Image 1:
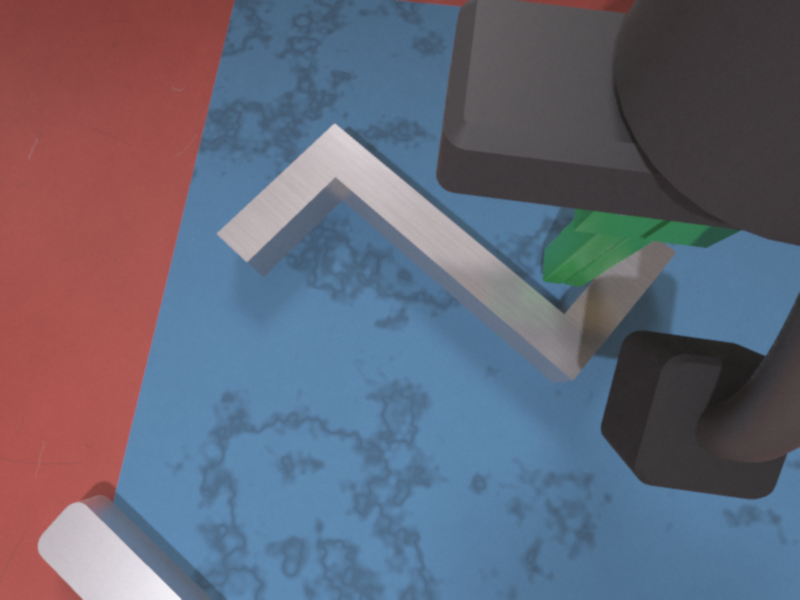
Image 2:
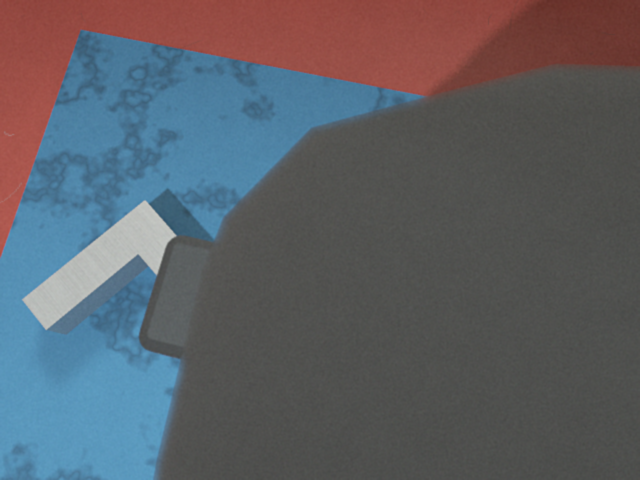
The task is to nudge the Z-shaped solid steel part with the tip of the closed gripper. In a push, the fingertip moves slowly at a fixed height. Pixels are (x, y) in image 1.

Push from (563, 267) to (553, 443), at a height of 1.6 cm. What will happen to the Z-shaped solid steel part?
It slides, and turns clockwise by about 30° (seen from above).
